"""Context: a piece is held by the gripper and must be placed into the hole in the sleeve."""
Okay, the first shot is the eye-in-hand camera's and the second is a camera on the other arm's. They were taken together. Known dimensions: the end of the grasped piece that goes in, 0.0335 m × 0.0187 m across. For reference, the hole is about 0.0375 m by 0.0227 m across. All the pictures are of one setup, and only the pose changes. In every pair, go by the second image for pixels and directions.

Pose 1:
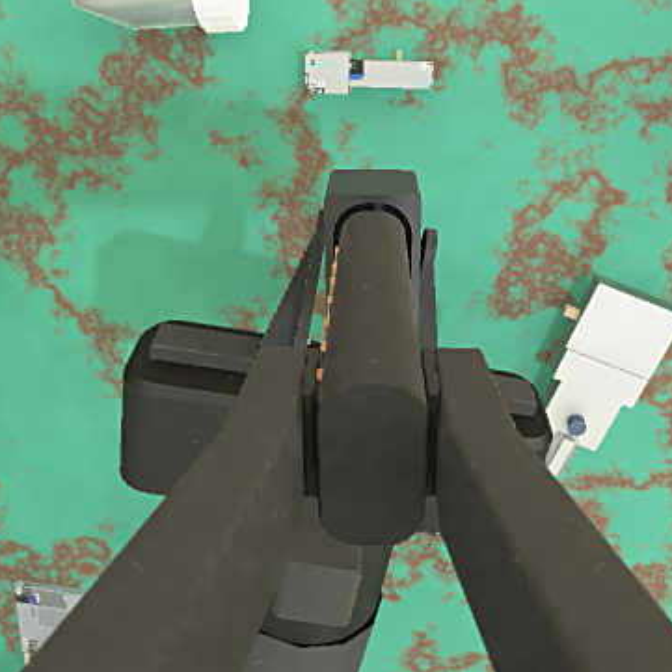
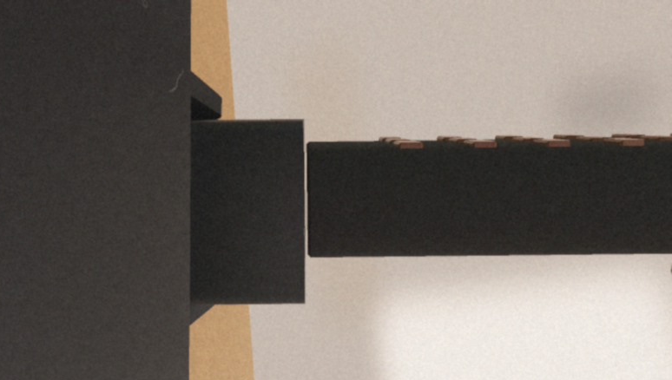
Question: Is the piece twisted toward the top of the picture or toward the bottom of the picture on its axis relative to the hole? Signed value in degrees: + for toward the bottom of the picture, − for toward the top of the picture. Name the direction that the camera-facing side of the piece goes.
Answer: 0.0
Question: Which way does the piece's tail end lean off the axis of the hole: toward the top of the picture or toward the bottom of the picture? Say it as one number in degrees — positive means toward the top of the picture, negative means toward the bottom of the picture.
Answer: 0.0
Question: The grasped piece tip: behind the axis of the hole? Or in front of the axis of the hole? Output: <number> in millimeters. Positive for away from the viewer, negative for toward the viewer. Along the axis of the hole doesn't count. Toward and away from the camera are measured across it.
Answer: 0.0
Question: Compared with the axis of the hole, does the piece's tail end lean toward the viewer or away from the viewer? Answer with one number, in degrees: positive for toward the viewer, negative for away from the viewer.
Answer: 0.0
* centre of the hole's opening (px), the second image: (304, 194)
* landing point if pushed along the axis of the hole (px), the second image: (304, 194)
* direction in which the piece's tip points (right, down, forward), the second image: [-1.00, 0.01, 0.01]

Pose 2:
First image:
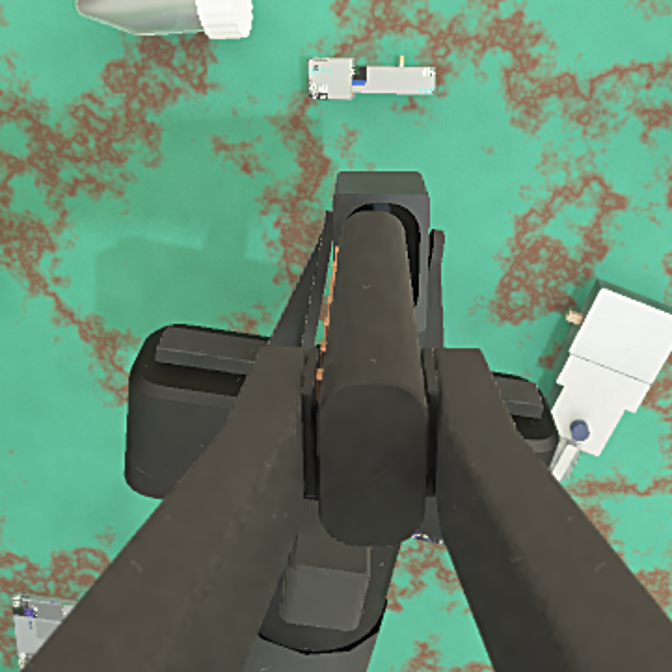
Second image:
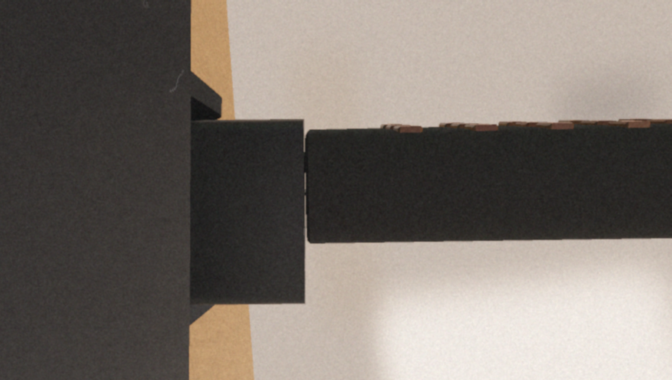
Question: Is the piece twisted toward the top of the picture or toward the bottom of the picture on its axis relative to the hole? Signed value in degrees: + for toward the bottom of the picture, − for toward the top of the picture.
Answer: 0.0
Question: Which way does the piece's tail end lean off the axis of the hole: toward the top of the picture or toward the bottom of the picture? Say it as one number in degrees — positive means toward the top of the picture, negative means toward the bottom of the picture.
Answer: 0.4
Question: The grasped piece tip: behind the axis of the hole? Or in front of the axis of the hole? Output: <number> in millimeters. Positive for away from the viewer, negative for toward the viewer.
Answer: -0.4
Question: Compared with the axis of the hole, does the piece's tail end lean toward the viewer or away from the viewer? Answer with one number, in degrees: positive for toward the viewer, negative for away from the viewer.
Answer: 1.2
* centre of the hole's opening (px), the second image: (304, 194)
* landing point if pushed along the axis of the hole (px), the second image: (304, 181)
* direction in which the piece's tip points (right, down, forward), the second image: [-1.00, 0.02, 0.03]

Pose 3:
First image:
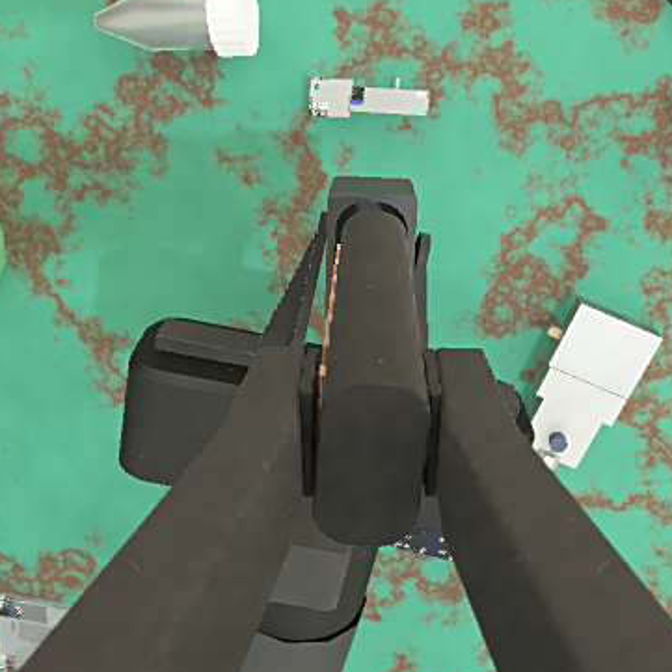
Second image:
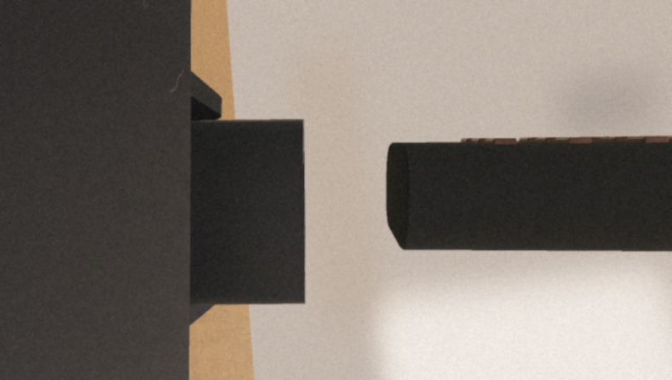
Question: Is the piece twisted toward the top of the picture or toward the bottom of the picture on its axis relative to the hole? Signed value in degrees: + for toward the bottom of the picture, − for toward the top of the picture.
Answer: -2.6
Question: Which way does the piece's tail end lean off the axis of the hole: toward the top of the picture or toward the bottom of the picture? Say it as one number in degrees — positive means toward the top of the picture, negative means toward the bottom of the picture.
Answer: -0.5
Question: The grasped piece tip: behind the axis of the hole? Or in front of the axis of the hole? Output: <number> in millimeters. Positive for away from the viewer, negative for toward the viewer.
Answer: 3.1
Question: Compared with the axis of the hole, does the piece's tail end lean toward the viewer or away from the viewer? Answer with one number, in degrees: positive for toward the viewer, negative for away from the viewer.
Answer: 4.0
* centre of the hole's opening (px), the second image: (304, 194)
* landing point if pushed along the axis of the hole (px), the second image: (304, 192)
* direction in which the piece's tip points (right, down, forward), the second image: [-1.00, 0.00, 0.08]

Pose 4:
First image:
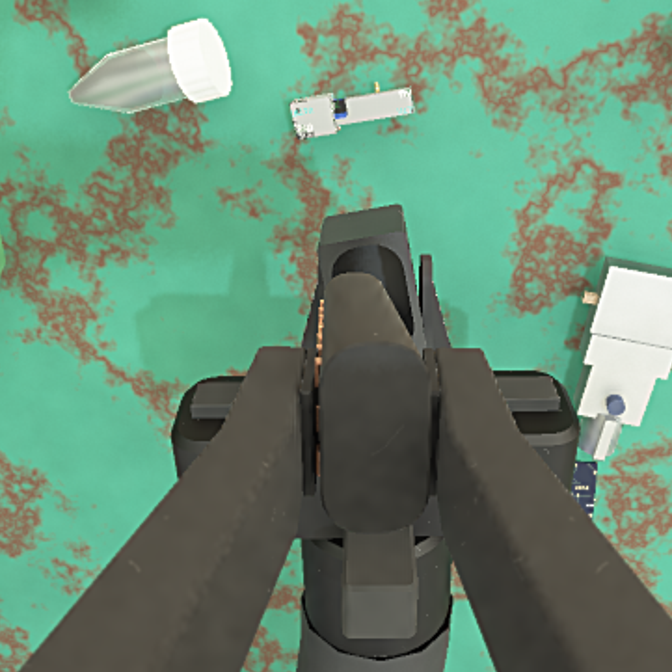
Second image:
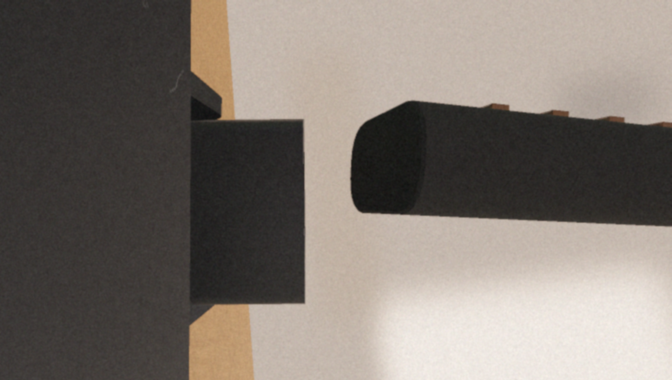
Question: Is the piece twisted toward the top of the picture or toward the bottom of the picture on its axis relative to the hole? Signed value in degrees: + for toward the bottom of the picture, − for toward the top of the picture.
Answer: -11.1
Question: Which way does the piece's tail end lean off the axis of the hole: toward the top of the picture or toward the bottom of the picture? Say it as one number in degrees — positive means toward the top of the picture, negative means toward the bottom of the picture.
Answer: -4.0
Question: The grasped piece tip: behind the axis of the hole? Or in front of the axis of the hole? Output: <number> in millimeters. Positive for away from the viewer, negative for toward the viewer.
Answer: -2.5
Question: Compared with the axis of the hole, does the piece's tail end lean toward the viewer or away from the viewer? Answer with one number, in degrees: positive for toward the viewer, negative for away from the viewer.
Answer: -13.4
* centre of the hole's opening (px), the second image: (304, 194)
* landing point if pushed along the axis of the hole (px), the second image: (304, 163)
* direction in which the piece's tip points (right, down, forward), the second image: [-0.97, -0.04, -0.23]

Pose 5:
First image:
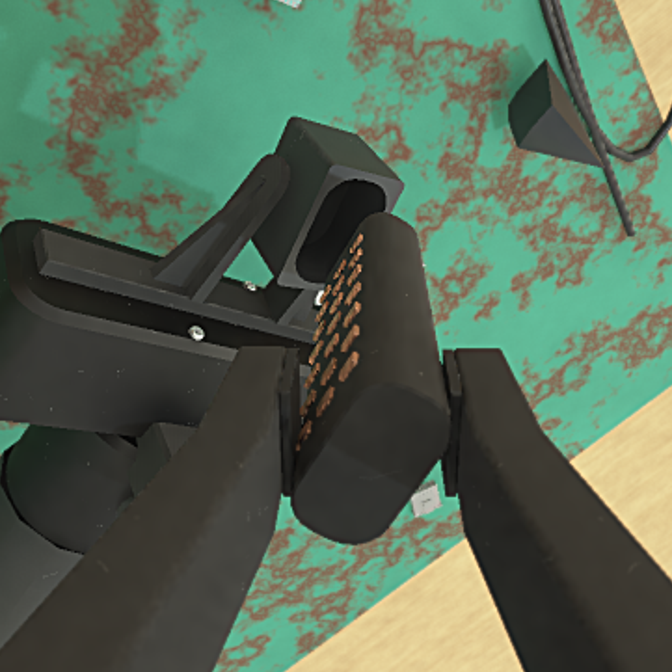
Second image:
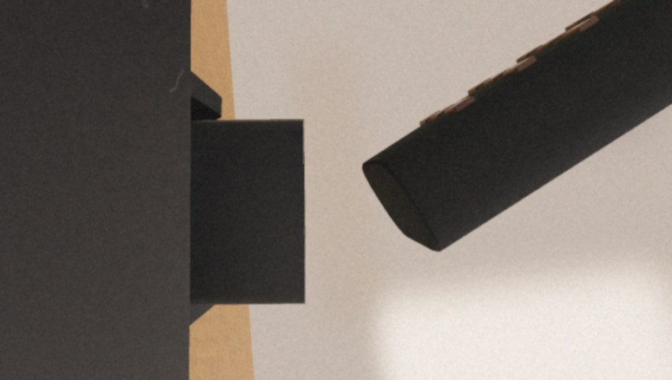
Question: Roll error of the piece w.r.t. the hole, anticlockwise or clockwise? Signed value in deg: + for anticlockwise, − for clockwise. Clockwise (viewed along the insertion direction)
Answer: -6.8
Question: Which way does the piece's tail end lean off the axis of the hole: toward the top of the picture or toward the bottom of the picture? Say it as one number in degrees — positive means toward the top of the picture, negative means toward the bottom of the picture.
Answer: 32.2
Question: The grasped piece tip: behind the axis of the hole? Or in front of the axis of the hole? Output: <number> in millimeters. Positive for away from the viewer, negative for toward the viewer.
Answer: 0.4
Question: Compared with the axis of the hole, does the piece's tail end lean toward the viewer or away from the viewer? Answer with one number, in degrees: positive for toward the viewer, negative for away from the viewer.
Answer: 0.3
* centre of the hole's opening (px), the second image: (304, 194)
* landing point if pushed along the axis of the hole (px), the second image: (304, 205)
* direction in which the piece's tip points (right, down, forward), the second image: [-0.84, 0.54, 0.02]
